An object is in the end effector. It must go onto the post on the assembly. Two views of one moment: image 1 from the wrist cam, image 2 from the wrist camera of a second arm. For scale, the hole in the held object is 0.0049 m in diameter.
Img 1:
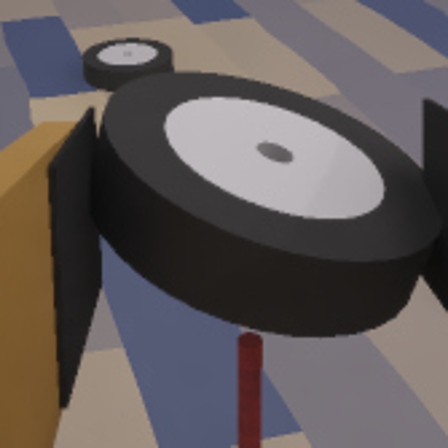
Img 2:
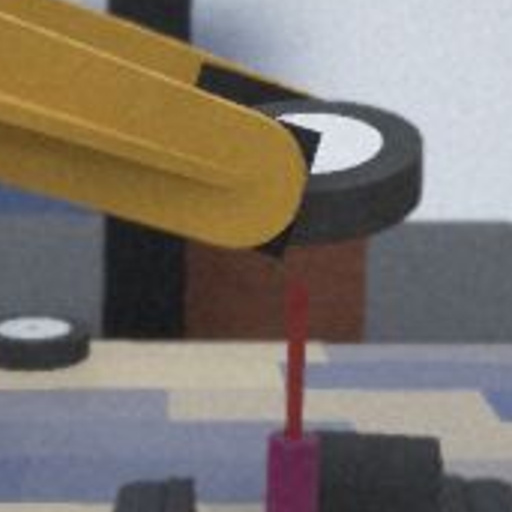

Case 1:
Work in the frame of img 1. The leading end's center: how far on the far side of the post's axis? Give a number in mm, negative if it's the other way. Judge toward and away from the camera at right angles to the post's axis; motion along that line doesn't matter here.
1.2
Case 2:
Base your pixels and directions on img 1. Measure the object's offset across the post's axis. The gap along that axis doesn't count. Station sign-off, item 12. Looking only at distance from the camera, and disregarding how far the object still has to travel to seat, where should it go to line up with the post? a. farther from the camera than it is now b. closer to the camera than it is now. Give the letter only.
b
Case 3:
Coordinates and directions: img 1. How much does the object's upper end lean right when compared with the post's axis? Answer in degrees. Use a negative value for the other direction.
17
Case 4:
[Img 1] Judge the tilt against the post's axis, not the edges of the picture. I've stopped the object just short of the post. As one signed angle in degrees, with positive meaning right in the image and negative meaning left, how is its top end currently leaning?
17°
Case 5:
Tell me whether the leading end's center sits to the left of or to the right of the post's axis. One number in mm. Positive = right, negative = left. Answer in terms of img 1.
-0.1
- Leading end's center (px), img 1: (249, 225)
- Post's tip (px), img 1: (249, 340)
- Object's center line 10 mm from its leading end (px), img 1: (272, 159)
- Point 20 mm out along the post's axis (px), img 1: (250, 213)
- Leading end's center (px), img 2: (308, 194)
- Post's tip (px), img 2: (298, 281)
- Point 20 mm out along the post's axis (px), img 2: (302, 181)
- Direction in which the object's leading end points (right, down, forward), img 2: [0.06, 0.90, 0.43]
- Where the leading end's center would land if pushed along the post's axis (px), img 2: (305, 282)
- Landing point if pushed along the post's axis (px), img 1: (249, 334)
